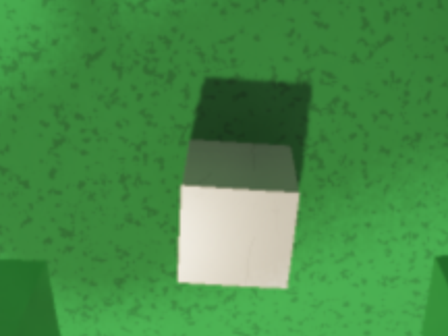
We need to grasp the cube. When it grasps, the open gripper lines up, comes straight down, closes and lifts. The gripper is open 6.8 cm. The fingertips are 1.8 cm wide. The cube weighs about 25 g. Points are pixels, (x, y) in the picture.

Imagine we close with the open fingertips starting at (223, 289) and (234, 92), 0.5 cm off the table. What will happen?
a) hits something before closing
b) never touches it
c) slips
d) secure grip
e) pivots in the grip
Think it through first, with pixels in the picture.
Way in: clear.
The fingers overlap it by 2.6 cm from their tips.
Width at the pads: 2.9 cm
Once gripped, the pads press on it head-on.
Weight: about 25 g
Center of mass: (236, 211), 0.2 cm horizontally from the middle of where it's gripped
The pads can hold that.
Answer: d
